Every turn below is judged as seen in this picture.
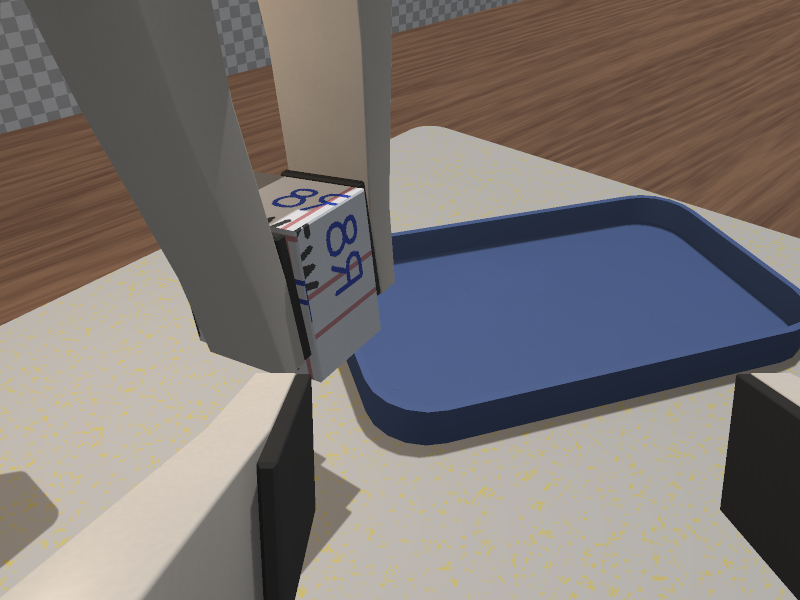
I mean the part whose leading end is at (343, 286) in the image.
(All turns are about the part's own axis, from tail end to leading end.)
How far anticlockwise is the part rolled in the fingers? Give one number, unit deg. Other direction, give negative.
-2.4
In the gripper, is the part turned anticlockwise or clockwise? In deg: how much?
Clockwise, 2.4°
